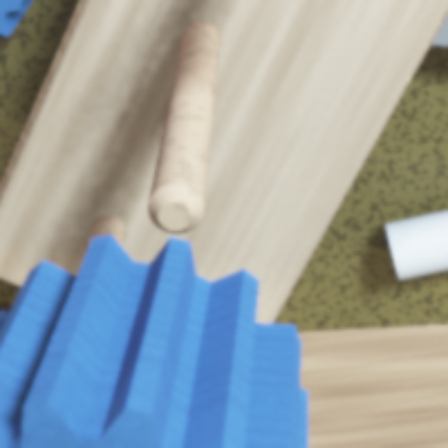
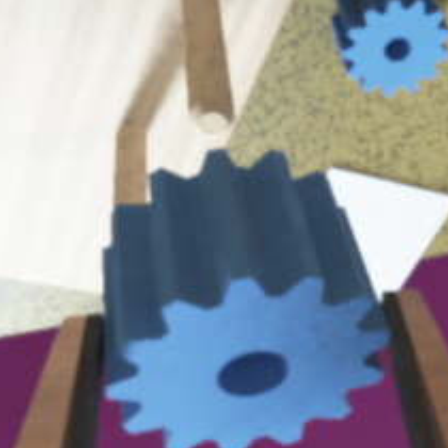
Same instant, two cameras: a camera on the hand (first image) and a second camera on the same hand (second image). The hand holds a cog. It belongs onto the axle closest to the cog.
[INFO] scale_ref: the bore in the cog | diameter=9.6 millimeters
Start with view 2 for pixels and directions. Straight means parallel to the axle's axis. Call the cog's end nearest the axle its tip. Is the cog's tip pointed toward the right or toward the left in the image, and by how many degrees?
Toward the left, 4°
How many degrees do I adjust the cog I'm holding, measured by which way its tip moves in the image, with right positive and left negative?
4°
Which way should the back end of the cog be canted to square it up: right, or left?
It should be canted left.
